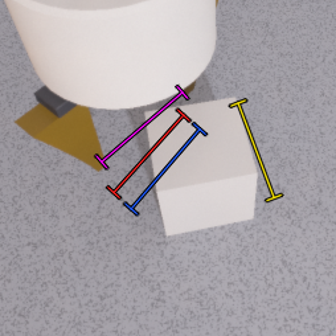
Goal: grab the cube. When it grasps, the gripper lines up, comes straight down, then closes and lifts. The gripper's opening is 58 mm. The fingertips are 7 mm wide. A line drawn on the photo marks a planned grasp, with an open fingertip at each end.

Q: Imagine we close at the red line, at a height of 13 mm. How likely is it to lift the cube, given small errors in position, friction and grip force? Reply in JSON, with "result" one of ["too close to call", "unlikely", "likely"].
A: {"result": "unlikely"}
